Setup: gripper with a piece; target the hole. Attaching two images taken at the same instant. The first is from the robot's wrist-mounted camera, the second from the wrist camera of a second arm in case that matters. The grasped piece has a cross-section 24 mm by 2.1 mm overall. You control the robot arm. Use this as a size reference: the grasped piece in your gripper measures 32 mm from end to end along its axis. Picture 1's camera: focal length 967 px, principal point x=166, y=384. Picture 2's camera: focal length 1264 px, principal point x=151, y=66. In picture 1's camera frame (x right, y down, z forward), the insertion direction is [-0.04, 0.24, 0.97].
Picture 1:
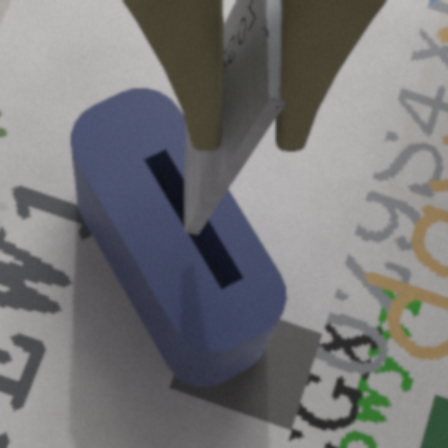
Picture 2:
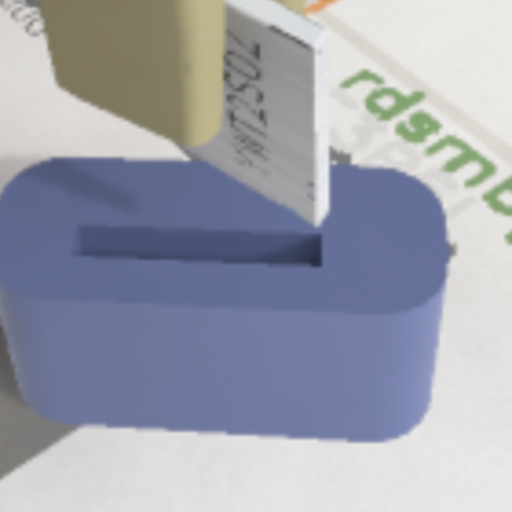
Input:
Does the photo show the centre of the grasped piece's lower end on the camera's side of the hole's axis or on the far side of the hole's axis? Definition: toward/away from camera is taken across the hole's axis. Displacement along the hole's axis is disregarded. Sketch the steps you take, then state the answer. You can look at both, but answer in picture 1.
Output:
Picture 1: bottom at x=191, y=165, hole at x=193, y=218
Picture 2: bottom at x=217, y=156, hole at x=196, y=245
Let g be the gap along the axis, d the offset away from picture 1's camera, and s the offset to the right in picture 1
s ≈ -1.6 mm
In picture 1 it looks 7.7 mm out along the axis: 0.41 g + 0.91 d + 0.01 s = 7.7
In picture 2 it looks 8.3 mm out along the axis: 0.63 g - 0.56 d - 0.53 s = 8.3
Solving: g = 13.8 mm, d = 2.2 mm
Final answer: far side

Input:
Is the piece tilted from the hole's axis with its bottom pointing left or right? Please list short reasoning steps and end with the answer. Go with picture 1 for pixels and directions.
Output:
Bottom at x=191, y=165
30 mm back along its center line: x=268, y=31
If it were straight, that would be at x=208, y=51
The difference has a component of 57.4 px right
At about 8.13 px/mm, that's 57.4 / 8.13 = 7.1 mm
Its top leans asin(7.1 / 30) = 14° that way, so its bottom points left
Final answer: left

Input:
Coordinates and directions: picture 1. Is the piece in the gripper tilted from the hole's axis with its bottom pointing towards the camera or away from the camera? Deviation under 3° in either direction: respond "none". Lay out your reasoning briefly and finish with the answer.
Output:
Bottom at x=191, y=165
30 mm back along its center line: x=268, y=31
If it were straight, that would be at x=208, y=51
The difference has a component of 35.6 px away from the camera
At about 7.16 px/mm, that's 35.6 / 7.16 = 5.0 mm
Its top leans asin(5.0 / 30) = 10° that way, so its bottom points towards the camera
Final answer: towards

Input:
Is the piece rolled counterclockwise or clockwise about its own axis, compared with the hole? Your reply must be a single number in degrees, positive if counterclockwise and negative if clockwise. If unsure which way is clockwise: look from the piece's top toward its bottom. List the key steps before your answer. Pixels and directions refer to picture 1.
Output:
Across its bottom, its midline runs from x=184, y=163 to x=197, y=166
Matched to the hole, that would run from x=185, y=167 to x=196, y=163
So it's rolled about 31° clockwise
Final answer: -31

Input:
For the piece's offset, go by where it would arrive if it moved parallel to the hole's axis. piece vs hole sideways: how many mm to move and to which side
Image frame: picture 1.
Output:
1.6 mm, right

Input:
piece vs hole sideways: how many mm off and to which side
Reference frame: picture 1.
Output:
1.6 mm, left

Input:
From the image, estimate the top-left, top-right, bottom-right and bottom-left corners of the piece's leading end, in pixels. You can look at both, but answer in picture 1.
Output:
x=185, y=99, x=197, y=101, x=197, y=235, x=184, y=232

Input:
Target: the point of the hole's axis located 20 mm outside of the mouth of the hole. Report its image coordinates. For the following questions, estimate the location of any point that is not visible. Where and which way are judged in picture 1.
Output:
x=202, y=161

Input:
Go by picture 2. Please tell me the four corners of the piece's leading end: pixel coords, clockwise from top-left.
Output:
x=126, y=90, x=329, y=210, x=317, y=227, x=113, y=106

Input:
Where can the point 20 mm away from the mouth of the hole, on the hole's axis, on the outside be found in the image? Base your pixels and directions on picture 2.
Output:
x=185, y=109

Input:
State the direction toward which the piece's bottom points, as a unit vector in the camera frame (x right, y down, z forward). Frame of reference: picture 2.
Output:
[0.12, 0.51, 0.85]

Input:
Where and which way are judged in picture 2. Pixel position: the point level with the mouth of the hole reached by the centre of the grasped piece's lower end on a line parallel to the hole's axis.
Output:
x=223, y=247

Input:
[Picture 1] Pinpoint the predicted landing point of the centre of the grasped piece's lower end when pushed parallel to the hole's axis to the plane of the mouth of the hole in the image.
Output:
x=185, y=203
